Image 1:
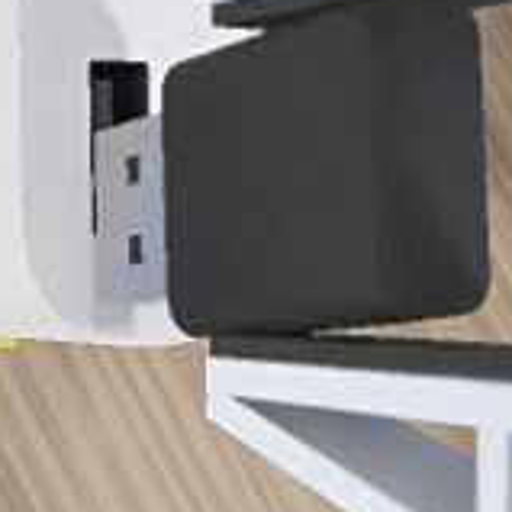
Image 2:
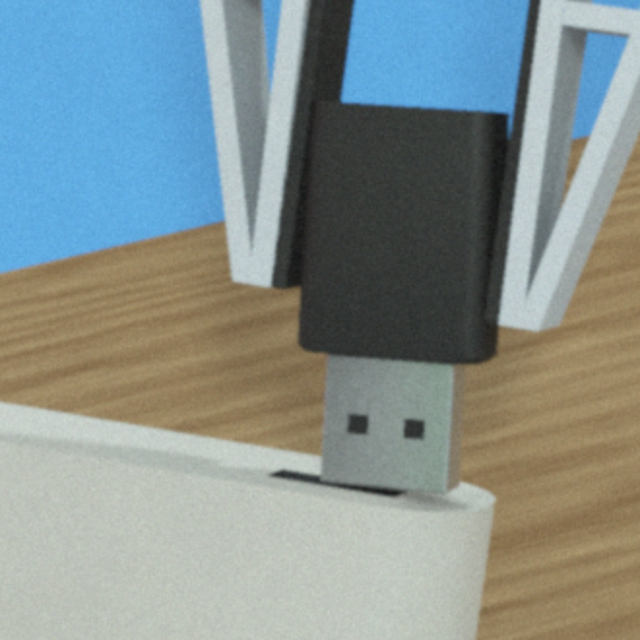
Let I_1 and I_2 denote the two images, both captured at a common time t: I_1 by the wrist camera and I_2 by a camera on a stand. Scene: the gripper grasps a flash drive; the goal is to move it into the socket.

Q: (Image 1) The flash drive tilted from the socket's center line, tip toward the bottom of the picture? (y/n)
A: yes
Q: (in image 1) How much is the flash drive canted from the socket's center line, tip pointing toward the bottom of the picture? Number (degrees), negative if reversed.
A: +5
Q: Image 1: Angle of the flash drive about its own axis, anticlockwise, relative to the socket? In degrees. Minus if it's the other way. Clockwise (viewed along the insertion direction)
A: -2
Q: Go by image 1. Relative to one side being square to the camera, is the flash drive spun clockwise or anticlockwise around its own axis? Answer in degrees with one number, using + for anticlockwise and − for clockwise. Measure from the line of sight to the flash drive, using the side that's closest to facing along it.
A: -12
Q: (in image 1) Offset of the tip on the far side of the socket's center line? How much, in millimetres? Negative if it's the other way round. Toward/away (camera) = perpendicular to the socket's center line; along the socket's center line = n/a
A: -0.5
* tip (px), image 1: (123, 219)
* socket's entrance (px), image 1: (120, 148)
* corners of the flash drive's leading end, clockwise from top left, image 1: (92, 132), (149, 134), (154, 305), (97, 305)
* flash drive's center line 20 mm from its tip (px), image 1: (280, 186)
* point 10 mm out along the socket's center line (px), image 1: (193, 140)
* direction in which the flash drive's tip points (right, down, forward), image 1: [-0.49, 0.07, 0.87]
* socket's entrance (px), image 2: (337, 483)
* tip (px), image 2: (389, 485)
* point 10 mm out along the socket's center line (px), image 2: (352, 376)
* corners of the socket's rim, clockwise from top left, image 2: (265, 475), (282, 469), (408, 490), (394, 498)
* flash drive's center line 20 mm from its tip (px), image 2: (402, 267)
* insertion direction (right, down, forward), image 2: [-0.15, 0.99, 0.06]
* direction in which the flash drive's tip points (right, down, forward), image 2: [-0.06, 1.00, 0.05]
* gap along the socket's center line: 0.6 mm
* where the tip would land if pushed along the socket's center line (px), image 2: (389, 492)
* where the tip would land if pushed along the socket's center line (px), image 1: (119, 219)
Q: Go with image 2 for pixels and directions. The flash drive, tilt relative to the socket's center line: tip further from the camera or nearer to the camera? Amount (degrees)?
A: 1 deg nearer
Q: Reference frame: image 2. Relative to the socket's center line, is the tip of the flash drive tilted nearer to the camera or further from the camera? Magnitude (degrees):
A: 1 deg nearer
